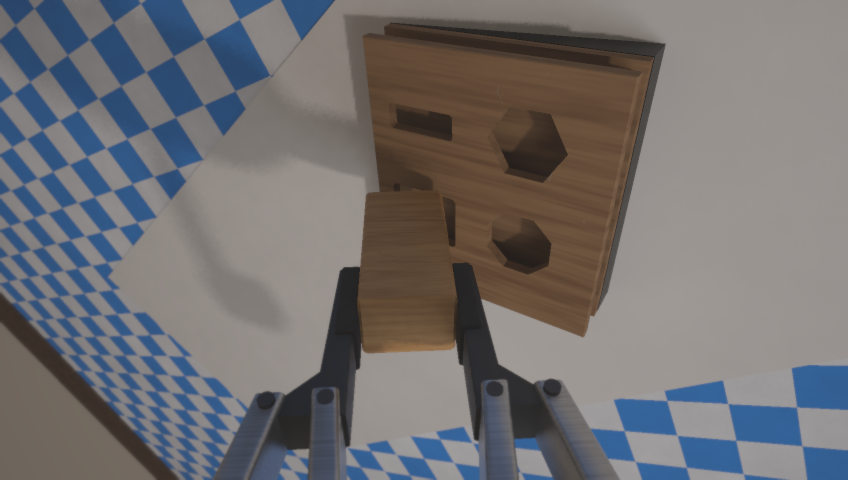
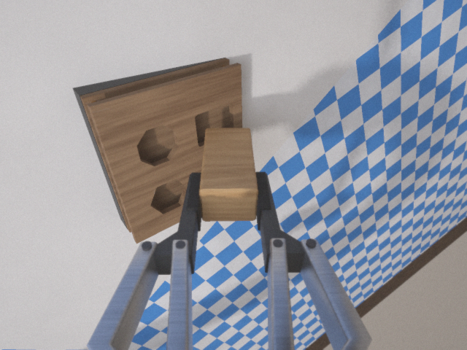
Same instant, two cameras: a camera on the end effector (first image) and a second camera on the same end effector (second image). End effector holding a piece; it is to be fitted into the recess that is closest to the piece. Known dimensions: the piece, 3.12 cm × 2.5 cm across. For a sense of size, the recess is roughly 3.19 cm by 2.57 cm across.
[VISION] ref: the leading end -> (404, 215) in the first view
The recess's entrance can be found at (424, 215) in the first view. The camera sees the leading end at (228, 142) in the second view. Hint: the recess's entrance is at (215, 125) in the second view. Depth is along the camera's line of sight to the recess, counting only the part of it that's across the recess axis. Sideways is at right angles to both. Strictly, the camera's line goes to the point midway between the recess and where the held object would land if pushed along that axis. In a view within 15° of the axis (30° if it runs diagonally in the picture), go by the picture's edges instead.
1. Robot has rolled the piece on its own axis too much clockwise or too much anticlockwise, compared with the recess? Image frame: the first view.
clockwise
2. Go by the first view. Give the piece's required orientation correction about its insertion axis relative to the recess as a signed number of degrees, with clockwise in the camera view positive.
-1.8°
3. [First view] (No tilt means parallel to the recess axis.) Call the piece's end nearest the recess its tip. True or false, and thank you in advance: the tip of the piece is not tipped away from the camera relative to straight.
False
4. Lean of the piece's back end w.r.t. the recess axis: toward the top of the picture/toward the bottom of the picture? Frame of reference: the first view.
Down
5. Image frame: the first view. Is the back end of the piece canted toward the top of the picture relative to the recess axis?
No
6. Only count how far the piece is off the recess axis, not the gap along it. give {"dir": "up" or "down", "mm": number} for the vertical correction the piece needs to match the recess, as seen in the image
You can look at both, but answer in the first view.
{"dir": "down", "mm": 5.9}
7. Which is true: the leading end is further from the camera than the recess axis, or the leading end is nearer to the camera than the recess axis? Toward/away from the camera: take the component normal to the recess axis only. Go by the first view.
Nearer
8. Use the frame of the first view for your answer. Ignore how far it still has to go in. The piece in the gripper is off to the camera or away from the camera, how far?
To the camera, 5.8 mm.
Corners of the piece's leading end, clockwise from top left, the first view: (367, 193), (439, 190), (438, 236), (371, 238)
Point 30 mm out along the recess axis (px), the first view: (386, 251)
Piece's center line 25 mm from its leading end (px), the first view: (405, 251)
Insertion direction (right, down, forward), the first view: [0.53, -0.53, 0.66]
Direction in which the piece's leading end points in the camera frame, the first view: [-0.05, -0.59, 0.81]
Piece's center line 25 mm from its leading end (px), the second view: (228, 163)
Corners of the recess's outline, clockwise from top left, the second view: (194, 115), (232, 102), (233, 133), (198, 147)
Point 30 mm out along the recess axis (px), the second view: (240, 142)
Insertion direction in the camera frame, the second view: [-0.58, -0.48, 0.65]
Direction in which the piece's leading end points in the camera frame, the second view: [-0.02, -0.62, 0.78]
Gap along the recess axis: 1.43 cm
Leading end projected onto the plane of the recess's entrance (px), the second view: (217, 134)
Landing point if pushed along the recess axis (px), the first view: (422, 199)
